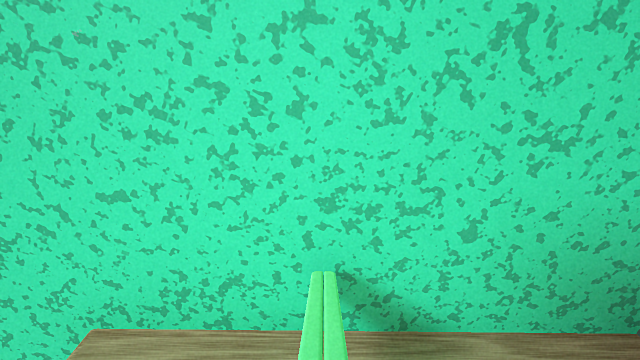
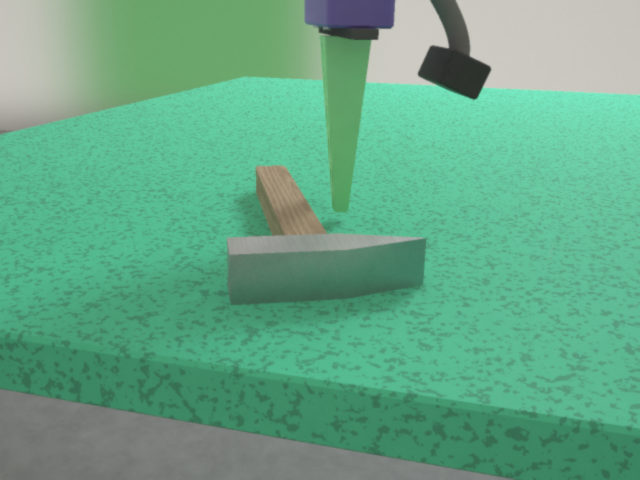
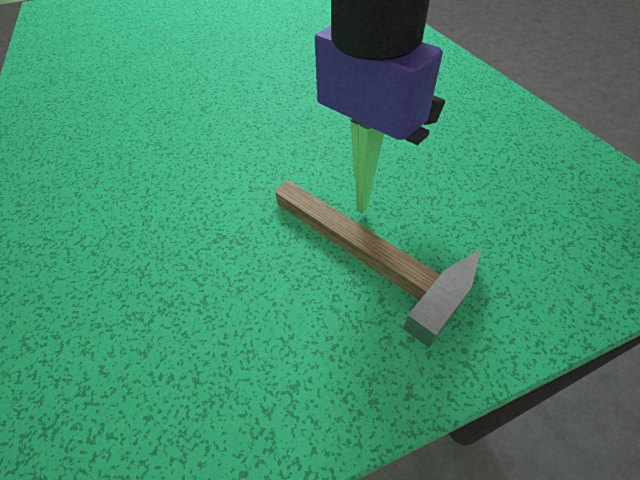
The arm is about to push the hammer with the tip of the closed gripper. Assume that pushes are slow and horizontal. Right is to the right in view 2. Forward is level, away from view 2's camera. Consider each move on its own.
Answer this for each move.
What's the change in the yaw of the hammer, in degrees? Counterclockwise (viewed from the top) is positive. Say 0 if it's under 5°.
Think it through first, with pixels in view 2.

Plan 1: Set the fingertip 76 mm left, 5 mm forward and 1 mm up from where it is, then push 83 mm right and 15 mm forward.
Center of mass: (306, 259)
Path: (231, 206) to (349, 202)
Looking along the push, its line passes 131 mm left of the center of mass.
Pushing on the left turns it clockwise.
Answer: -26

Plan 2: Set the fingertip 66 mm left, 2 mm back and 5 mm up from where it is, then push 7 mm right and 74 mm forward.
Center of mass: (306, 259)
Path: (244, 203) to (262, 179)
Looking along the push, its line passes 55 mm left of the center of mass.
The fingertip meets that side 74° from head-on, so it slides along it, and the force ends up near the center of mass.
Answer: 0
